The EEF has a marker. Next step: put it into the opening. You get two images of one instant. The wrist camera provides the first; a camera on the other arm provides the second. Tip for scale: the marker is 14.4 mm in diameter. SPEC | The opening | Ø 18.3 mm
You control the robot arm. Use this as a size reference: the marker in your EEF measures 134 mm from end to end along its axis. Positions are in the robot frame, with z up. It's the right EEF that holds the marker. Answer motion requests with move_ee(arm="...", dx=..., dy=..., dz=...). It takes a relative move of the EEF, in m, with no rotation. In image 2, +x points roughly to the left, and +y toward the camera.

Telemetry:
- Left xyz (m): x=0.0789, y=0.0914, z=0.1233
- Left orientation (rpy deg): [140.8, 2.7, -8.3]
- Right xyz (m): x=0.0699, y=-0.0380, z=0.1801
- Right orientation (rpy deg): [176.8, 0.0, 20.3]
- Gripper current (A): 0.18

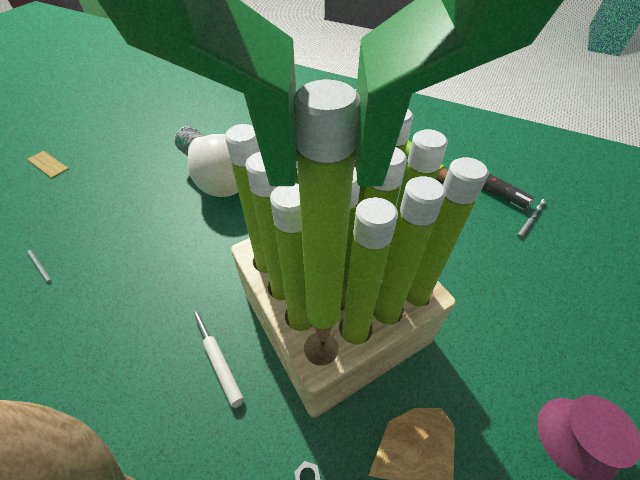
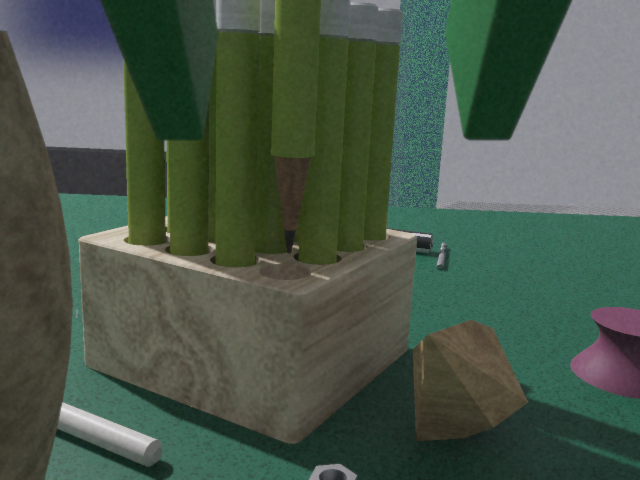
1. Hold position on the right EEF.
move_ee(arm="right", dx=0.0000, dy=0.0000, dz=0.0000)
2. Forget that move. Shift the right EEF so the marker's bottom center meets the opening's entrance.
move_ee(arm="right", dx=0.0011, dy=-0.0005, dz=-0.0070)
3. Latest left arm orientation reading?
[140.8, 2.7, -8.3]
